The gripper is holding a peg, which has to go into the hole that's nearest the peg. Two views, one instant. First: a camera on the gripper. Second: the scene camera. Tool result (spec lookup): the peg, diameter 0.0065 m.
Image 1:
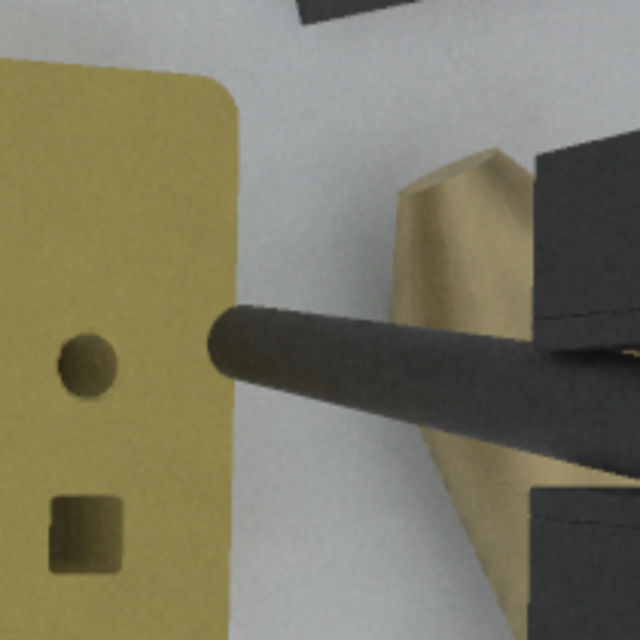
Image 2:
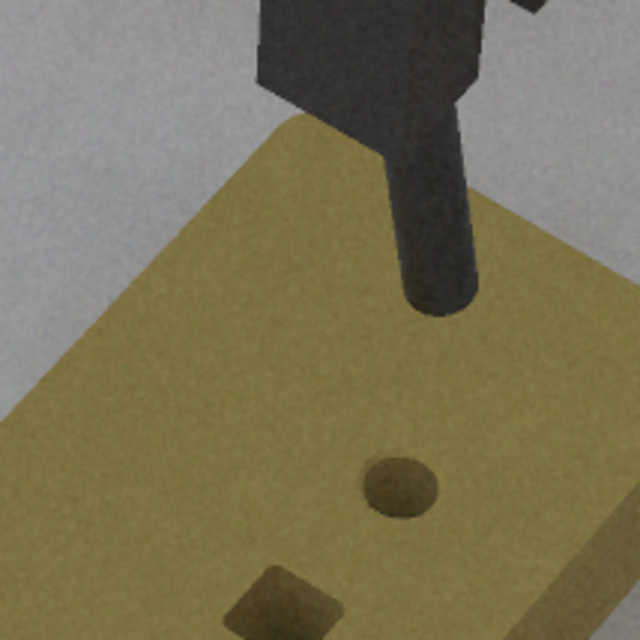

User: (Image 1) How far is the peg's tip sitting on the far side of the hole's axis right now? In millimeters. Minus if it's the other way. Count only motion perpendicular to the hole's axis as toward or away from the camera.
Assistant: 1.8
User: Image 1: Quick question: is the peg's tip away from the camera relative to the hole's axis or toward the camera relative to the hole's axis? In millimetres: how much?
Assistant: Away, 1.8 mm
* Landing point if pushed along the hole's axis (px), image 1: [104, 354]
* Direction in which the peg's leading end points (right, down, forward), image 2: [0.13, 0.47, 0.88]
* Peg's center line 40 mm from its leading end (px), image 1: [518, 394]
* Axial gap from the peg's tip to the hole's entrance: 28.5 mm
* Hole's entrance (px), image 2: [400, 484]
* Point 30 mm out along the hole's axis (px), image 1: [229, 354]
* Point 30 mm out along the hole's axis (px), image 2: [418, 278]
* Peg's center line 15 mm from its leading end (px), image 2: [427, 189]
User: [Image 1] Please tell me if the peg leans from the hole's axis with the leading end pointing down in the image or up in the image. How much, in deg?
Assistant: Up, 6.9°
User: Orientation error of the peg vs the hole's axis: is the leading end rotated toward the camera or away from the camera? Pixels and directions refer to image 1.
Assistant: Away
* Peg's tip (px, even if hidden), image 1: [238, 341]
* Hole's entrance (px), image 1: [89, 365]
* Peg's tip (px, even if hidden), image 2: [441, 290]
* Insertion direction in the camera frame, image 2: [-0.01, 0.52, 0.85]
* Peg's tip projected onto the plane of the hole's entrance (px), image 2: [423, 485]
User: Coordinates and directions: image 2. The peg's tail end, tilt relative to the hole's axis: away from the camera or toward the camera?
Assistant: Toward
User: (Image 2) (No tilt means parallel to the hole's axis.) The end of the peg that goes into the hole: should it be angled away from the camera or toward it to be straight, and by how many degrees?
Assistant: Toward the camera, 4.2°
